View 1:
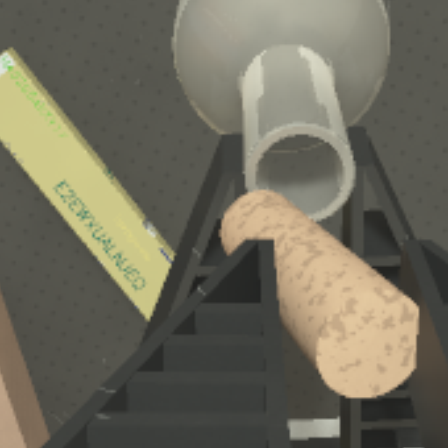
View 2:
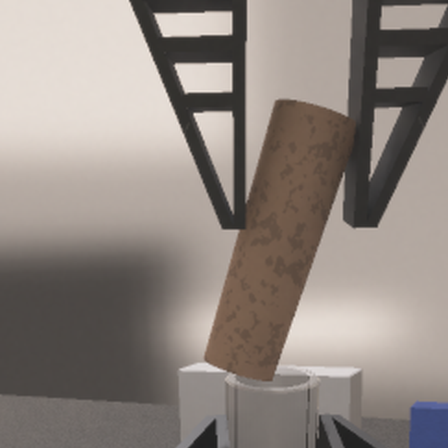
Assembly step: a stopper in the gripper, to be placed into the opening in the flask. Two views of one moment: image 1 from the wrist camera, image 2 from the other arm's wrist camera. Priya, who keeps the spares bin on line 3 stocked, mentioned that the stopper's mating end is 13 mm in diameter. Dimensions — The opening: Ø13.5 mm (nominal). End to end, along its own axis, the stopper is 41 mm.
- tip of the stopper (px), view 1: [259, 229]
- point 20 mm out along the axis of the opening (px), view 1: [308, 234]
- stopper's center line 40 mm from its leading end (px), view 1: [366, 339]
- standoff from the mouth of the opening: 0.35 cm
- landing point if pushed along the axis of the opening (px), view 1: [258, 219]

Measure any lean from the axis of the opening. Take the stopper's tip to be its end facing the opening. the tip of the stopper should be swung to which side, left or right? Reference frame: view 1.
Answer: right

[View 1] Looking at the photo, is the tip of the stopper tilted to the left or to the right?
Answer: To the left.
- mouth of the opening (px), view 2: [272, 377]
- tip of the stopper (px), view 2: [237, 368]

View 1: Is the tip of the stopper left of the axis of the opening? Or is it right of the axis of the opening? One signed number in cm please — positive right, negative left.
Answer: -0.69

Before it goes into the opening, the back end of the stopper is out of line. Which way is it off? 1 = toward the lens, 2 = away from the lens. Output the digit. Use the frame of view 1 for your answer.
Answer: 1
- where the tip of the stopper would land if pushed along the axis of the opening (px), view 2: [237, 388]
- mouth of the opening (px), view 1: [300, 176]

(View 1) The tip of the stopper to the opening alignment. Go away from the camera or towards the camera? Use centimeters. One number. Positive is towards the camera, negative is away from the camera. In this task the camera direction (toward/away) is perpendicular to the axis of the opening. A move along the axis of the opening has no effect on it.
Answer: 0.65
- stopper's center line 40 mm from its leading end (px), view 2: [314, 124]

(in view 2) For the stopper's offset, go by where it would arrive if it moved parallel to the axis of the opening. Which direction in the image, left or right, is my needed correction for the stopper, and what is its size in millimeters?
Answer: Right, 6.0 mm

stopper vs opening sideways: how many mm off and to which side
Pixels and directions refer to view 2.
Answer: 6.0 mm, left

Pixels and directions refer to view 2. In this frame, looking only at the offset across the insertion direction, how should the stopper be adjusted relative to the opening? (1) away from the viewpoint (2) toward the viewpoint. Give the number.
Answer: 1

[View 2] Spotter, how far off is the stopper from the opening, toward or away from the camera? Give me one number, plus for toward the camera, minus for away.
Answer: +7.3 mm
